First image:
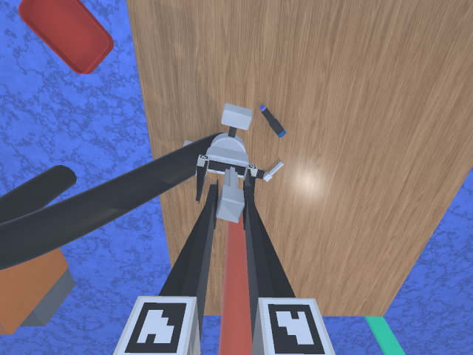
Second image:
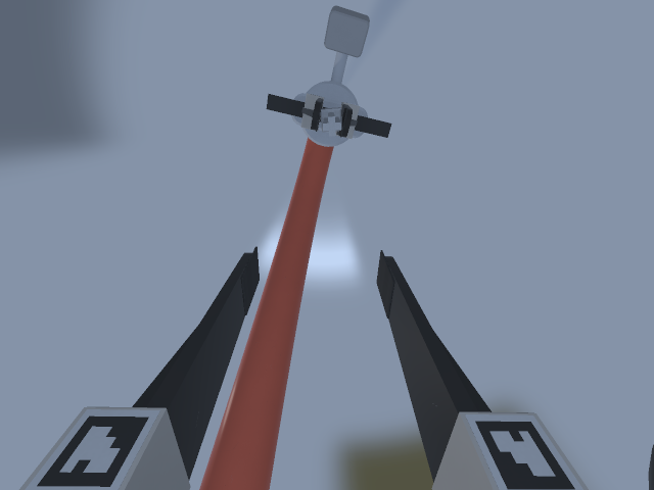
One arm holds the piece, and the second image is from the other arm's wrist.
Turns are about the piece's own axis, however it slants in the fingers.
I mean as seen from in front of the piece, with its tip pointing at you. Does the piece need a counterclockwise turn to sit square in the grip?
No
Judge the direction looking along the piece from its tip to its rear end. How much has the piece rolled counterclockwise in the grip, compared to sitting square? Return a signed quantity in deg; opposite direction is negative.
16
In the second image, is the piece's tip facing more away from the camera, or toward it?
Toward
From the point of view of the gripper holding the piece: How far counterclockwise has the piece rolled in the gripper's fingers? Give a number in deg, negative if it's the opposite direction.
-16
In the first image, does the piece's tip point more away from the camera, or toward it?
Away
